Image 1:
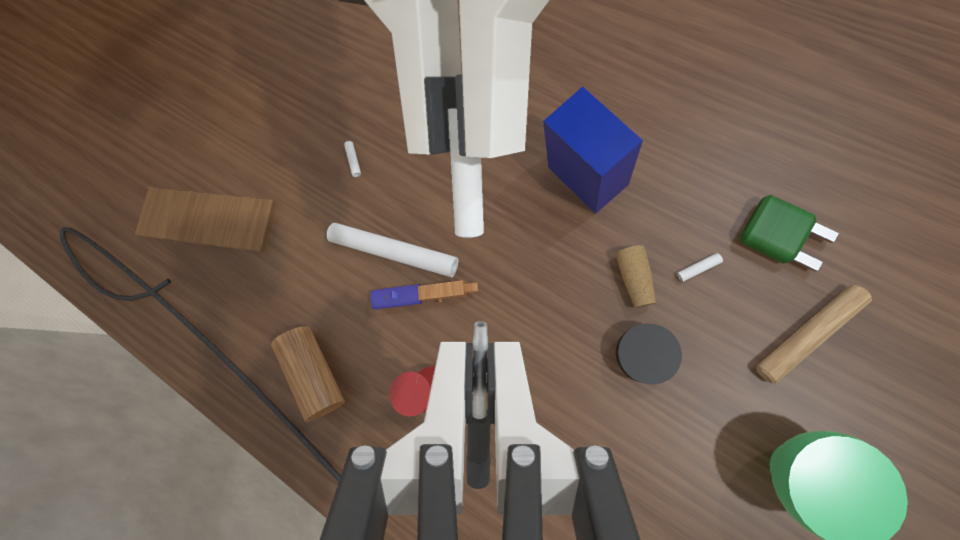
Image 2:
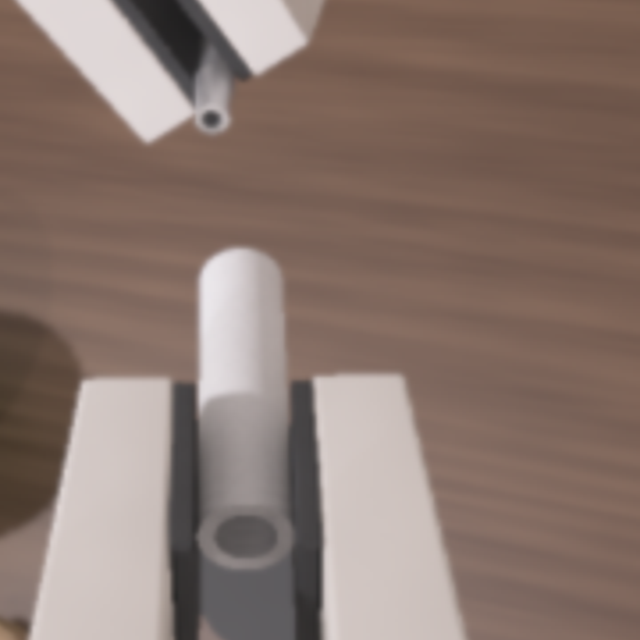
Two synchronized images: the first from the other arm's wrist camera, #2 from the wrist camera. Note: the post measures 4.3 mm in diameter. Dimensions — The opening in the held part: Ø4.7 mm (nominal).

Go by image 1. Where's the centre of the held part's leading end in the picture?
(469, 233)

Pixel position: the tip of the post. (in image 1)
(480, 324)

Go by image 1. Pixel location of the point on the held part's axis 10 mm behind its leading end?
(467, 194)

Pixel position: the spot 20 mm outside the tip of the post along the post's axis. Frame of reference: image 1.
(481, 253)

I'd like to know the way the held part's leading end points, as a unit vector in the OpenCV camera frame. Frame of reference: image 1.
[0.04, 0.94, 0.35]

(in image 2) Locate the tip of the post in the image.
(211, 119)

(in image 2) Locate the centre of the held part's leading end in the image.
(241, 278)

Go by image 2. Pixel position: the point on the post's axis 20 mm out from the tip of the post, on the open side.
(197, 244)

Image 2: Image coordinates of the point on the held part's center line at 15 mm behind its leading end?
(243, 397)

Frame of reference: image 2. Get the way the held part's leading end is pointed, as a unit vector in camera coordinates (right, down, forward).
[0.00, -0.56, 0.83]

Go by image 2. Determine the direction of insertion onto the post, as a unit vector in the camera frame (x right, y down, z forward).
[0.07, -0.56, 0.82]

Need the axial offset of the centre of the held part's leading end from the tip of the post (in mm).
24.1

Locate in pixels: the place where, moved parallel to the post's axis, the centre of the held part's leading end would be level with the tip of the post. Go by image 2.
(254, 122)

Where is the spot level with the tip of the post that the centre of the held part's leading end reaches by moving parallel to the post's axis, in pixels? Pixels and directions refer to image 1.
(468, 319)

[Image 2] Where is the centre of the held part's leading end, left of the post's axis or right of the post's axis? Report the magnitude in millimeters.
4.3 mm right

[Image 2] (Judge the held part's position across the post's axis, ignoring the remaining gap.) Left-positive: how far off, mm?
-4.3 mm

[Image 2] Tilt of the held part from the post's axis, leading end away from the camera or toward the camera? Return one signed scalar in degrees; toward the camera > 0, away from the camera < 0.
0
